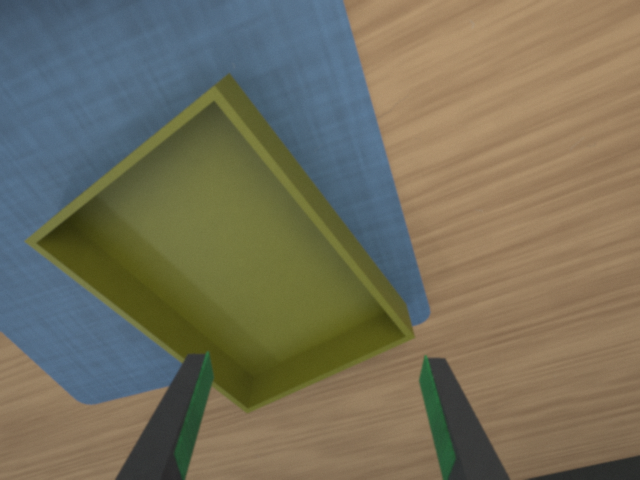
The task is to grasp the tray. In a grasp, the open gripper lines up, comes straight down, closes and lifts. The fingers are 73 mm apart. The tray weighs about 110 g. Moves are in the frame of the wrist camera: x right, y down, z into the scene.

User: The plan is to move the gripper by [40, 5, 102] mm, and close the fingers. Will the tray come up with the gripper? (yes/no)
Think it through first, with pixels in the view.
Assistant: Open fingertips: [323, 320] and [444, 322]
Their height above the table: 17 mm
Way in: clear.
The fingers overlap it by 12 mm from their tips.
Width at the pads: 14 mm
Once gripped, the pads press on it about 20° from head-on.
Weight: about 110 g
Center of mass: [241, 270], 100 mm horizontally from the middle of where it's gripped
The pads can hold that.
Answer: yes

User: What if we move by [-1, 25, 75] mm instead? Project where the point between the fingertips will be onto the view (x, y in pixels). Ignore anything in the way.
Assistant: [316, 368]

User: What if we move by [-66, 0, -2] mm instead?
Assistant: [124, 368]

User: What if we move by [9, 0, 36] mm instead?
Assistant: [338, 340]

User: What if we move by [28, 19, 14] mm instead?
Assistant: [389, 403]
